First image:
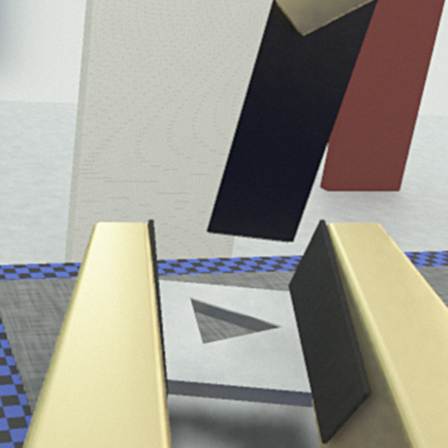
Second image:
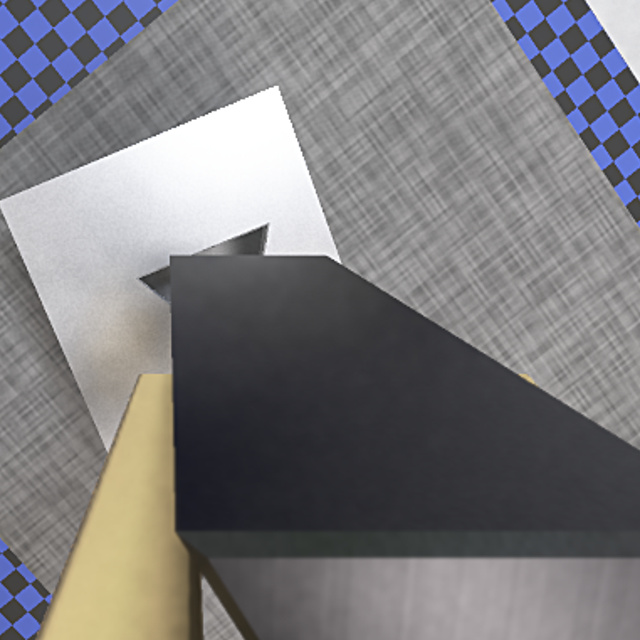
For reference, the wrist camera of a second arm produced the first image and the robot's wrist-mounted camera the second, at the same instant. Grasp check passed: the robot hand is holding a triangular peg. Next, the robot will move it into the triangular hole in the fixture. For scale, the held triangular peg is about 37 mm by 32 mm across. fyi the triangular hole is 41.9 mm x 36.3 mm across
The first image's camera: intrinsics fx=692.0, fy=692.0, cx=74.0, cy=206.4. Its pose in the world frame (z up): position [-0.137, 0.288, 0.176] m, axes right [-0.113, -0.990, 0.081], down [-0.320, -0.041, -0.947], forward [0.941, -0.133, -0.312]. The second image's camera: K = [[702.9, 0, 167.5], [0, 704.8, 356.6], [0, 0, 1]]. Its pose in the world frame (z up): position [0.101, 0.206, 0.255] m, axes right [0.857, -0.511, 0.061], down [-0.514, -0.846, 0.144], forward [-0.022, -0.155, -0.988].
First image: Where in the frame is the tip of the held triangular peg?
(241, 227)

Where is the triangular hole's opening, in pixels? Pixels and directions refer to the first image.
(225, 321)

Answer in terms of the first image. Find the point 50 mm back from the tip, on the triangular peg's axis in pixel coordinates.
(277, 111)

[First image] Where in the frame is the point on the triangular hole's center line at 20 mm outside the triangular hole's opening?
(232, 278)

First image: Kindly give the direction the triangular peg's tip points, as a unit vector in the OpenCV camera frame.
[-0.17, 0.90, 0.41]

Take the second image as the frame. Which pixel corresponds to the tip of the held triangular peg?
(245, 298)

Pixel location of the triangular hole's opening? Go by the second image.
(217, 289)

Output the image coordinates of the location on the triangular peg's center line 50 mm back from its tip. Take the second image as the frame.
(276, 353)

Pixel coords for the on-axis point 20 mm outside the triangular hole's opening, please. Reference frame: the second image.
(227, 292)

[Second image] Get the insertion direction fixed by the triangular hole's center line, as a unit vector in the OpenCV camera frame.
[-0.06, -0.14, 0.99]

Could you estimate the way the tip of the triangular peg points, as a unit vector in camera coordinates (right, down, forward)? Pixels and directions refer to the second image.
[0.00, -0.27, 0.96]

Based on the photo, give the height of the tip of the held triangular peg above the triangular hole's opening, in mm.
42.9 mm

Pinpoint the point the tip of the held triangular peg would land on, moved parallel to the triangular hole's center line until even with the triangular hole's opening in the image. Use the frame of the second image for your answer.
(221, 289)

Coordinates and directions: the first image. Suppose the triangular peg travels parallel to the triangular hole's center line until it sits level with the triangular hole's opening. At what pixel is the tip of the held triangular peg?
(225, 320)

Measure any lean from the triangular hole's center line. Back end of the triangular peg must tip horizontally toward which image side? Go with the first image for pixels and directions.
Left

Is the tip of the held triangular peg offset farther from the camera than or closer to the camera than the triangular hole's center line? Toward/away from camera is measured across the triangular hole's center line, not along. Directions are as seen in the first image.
Farther

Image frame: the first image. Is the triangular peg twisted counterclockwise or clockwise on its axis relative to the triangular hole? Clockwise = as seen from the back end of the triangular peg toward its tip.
Clockwise

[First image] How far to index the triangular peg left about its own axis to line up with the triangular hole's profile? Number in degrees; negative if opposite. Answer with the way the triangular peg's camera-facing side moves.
-22

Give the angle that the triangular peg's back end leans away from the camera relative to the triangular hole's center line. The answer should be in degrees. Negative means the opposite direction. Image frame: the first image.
-5

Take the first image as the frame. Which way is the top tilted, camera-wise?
Toward the camera.

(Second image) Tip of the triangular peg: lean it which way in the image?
Left

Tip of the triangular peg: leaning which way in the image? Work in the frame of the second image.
Right
